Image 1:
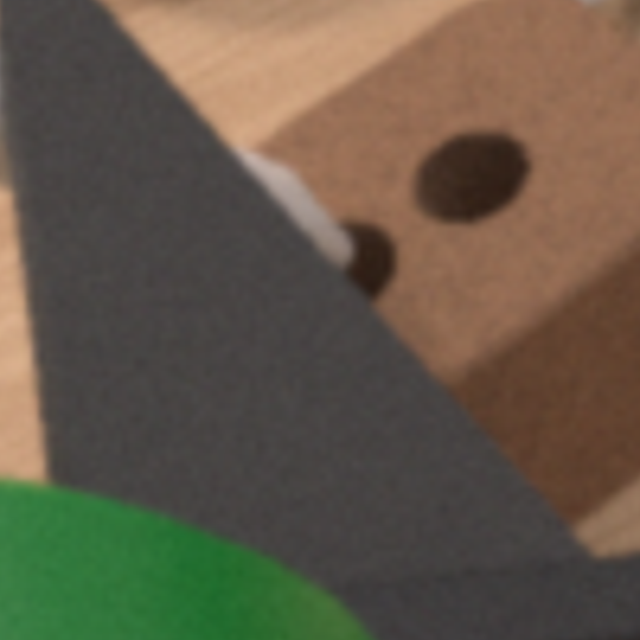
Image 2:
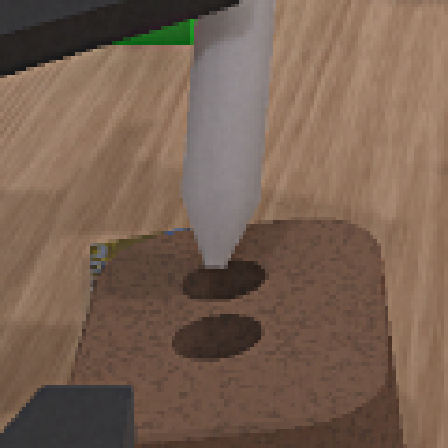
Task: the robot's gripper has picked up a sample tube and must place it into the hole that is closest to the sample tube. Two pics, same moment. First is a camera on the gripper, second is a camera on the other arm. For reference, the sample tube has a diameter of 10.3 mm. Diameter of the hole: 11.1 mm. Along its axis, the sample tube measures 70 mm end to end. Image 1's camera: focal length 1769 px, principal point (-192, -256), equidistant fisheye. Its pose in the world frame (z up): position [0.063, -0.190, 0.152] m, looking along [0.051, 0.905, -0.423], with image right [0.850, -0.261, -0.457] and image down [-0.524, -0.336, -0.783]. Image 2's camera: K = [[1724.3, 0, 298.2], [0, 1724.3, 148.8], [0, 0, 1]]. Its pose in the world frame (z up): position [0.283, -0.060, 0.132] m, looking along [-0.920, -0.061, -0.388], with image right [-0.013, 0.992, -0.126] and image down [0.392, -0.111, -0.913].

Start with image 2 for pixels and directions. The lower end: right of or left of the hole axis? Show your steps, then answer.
Lower end at (214, 268), hole at (224, 280)
Gap along the axis ≈ 2.3 mm
Pushed straight in, it lands at (217, 283)
Its miss has a component of 7.1 px left
Scale that way ≈ 7.82 px/mm
Offset = 7.1 / 7.82 = 0.9 mm
So: left

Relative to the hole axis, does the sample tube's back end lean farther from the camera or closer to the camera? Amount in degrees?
32° farther

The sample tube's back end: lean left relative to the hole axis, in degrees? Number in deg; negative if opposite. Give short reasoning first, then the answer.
Lower end at (214, 268)
30 mm back along its center line: (233, 39)
If it were straight, that would be at (178, 47)
The difference has a component of 57.0 px right
At about 7.97 px/mm, that's 57.0 / 7.97 = 7.2 mm
Its back end leans asin(7.2 / 30) = 14° that way, so its lower end points left
So: -14
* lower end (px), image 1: (342, 254)
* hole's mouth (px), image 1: (337, 269)
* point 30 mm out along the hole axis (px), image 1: (231, 37)
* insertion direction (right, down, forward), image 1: [0.46, 0.78, 0.42]
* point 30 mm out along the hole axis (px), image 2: (188, 62)
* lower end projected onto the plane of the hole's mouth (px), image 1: (349, 269)

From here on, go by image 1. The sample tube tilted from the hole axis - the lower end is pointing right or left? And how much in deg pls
35° right

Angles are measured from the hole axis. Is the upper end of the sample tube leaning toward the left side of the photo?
Yes
